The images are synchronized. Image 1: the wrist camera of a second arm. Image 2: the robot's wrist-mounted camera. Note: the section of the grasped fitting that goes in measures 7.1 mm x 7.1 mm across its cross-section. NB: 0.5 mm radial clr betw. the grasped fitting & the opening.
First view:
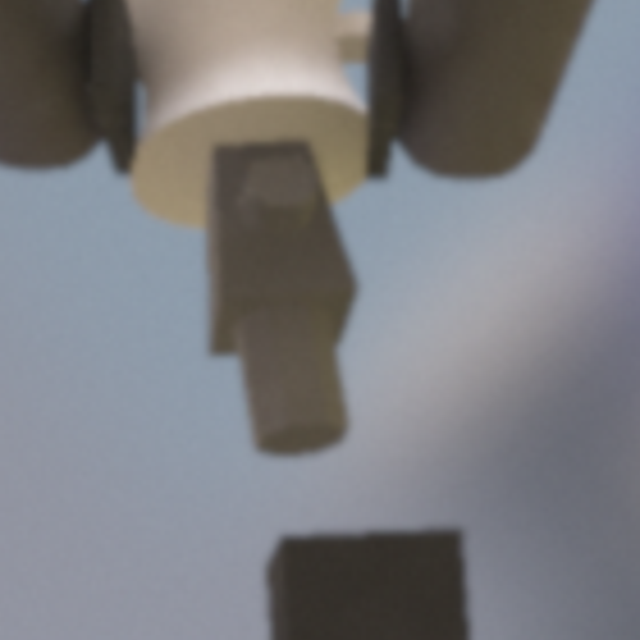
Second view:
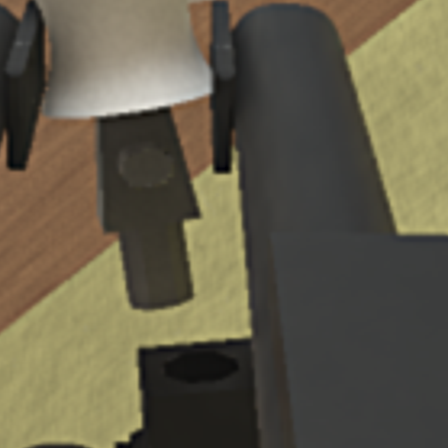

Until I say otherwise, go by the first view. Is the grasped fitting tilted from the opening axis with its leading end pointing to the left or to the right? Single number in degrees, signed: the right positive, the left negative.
+5
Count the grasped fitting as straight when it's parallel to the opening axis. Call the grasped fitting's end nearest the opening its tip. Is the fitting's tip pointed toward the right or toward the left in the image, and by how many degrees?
Toward the right, 5°
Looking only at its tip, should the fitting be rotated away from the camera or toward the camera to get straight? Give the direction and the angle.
Away from the camera, 7°
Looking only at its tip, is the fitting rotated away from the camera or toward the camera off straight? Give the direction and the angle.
Toward the camera, 7°
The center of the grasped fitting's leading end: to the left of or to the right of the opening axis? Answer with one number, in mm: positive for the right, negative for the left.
-3.8
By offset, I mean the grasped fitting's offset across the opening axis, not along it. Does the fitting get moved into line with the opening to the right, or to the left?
right
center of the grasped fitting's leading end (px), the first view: (302, 440)
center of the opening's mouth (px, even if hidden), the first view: (360, 548)
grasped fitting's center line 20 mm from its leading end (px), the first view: (261, 197)
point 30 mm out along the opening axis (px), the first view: (333, 163)
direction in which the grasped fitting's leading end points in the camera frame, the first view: [0.17, 0.97, -0.19]
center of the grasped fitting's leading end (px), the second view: (161, 301)
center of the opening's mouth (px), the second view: (200, 366)
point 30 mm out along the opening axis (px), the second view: (185, 106)
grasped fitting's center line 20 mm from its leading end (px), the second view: (133, 122)
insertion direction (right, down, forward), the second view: [0.06, 0.97, 0.25]
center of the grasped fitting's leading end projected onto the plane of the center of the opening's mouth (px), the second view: (166, 371)
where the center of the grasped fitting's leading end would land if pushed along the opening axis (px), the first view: (309, 549)
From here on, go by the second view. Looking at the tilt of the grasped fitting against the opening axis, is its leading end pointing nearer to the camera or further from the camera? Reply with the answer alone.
nearer
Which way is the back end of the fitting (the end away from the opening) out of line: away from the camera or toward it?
Away from the camera
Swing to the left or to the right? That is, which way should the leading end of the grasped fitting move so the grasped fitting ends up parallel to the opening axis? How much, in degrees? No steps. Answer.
5° left
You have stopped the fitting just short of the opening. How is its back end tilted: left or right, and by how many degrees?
Left, 5°
